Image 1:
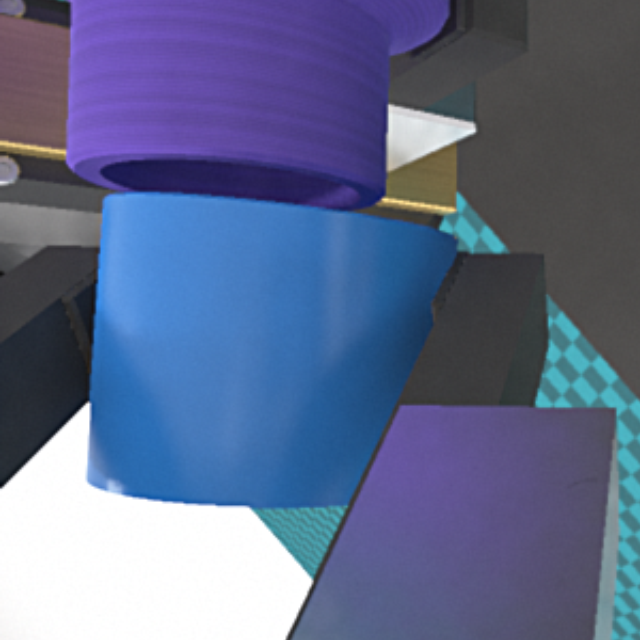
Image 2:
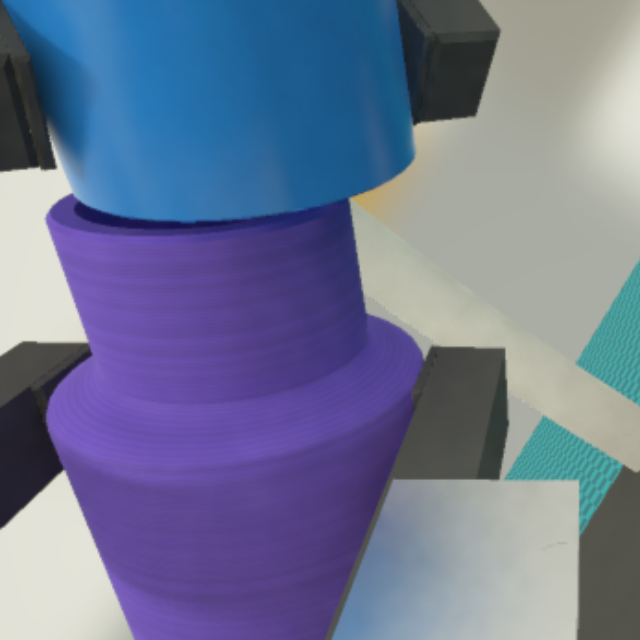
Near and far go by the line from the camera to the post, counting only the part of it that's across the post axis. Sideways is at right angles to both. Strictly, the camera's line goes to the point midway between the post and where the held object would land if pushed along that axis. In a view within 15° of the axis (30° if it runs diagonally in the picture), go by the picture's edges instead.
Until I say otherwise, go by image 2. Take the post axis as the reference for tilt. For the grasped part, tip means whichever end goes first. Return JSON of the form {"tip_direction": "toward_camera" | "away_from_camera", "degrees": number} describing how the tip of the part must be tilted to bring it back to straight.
{"tip_direction": "toward_camera", "degrees": 4}

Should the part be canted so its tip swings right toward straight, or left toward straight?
Left

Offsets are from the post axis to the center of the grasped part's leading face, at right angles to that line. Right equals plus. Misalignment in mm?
6.2 mm

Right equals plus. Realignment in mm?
-6.2 mm

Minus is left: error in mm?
6.2 mm
